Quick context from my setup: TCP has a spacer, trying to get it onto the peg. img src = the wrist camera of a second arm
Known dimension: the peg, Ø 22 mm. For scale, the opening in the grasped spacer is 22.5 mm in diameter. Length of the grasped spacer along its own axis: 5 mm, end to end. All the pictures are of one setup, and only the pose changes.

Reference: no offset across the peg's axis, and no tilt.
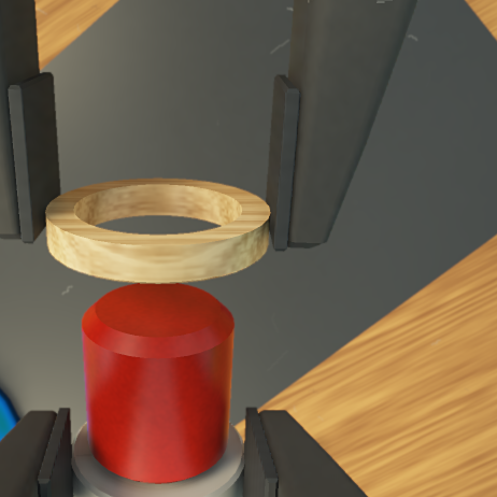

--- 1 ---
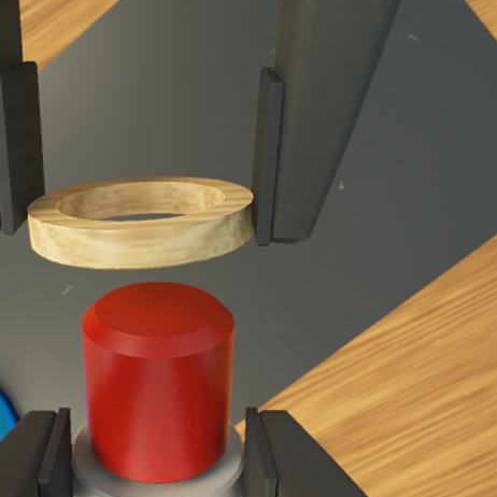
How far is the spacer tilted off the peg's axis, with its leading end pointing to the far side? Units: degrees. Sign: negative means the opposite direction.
-4

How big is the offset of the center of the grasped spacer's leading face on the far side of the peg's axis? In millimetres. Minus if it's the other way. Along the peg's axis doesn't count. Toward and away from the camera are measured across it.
-0.4
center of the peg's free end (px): x=158, y=306
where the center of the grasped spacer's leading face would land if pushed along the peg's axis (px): x=143, y=308

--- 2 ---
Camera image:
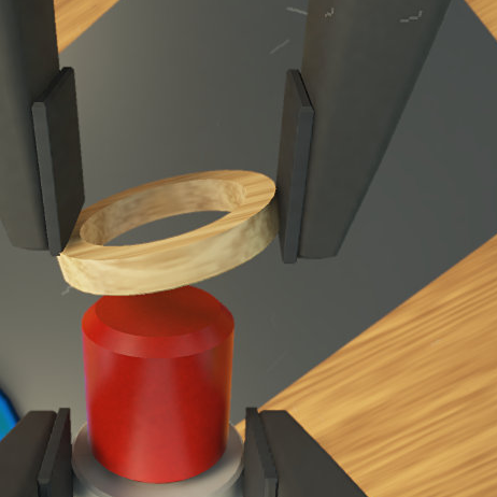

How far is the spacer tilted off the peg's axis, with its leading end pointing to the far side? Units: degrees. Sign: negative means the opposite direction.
1

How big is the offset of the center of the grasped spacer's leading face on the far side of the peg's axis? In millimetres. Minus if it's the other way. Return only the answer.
-1.9
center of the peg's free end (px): x=158, y=306
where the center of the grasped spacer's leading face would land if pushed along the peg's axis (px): x=170, y=312

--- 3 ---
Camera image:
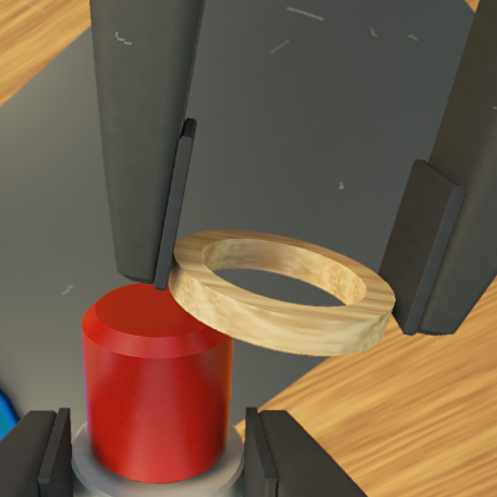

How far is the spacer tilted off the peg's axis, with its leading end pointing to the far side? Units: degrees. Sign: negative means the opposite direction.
-2

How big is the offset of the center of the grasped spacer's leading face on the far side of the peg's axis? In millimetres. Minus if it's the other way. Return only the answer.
-1.6
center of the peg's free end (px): x=158, y=306
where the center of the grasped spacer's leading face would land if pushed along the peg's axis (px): x=273, y=317

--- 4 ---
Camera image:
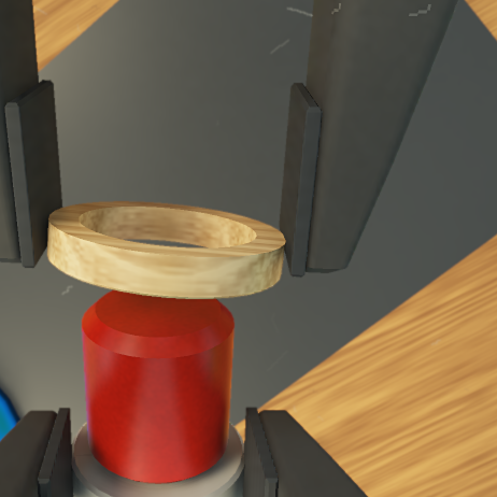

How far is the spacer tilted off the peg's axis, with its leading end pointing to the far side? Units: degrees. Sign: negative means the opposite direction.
-7

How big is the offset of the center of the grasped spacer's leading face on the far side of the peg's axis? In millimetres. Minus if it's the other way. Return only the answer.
-5.9
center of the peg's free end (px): x=158, y=306
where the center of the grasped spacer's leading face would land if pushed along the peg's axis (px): x=164, y=326

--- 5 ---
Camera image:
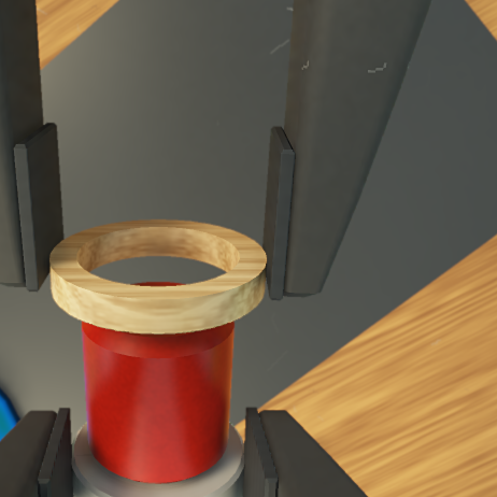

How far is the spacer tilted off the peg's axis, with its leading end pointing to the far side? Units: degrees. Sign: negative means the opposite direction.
0

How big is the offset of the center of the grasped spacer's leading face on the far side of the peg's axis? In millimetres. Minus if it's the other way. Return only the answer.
0.2
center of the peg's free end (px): x=158, y=306
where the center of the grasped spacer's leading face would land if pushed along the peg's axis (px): x=158, y=306

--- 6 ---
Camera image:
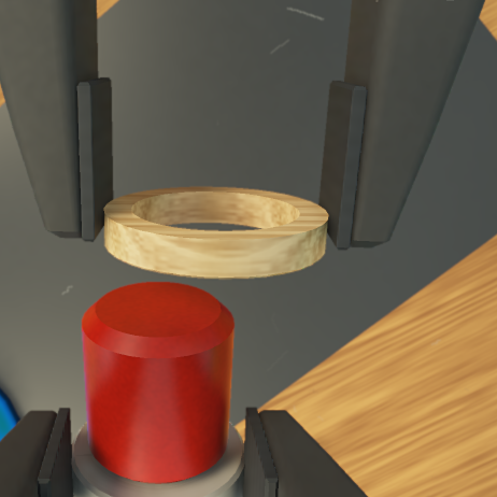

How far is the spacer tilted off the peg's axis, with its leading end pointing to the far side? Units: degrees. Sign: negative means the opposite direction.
-4
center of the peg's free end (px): x=158, y=306
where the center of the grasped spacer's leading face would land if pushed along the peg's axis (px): x=211, y=307

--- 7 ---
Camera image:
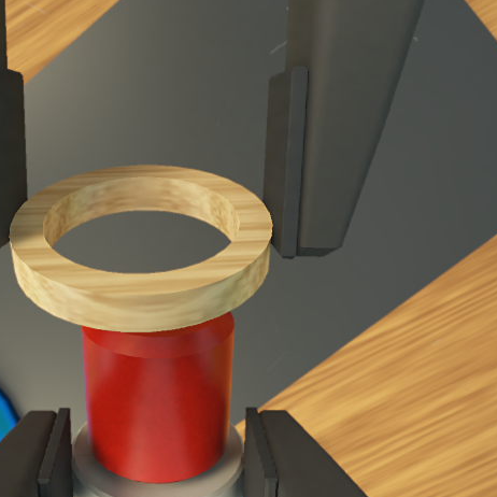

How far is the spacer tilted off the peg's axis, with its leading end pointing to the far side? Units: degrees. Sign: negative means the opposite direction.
11

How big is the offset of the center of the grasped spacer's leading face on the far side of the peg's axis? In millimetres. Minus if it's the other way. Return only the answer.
-11.6
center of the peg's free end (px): x=158, y=306
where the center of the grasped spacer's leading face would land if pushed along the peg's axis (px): x=143, y=347
